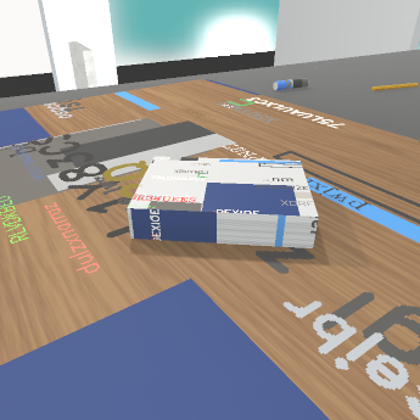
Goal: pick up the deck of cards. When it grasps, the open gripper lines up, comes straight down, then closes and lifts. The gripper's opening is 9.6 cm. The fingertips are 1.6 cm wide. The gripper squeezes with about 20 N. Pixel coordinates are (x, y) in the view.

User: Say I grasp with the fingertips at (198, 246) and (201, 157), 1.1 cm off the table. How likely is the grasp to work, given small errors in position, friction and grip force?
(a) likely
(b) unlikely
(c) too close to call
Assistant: a
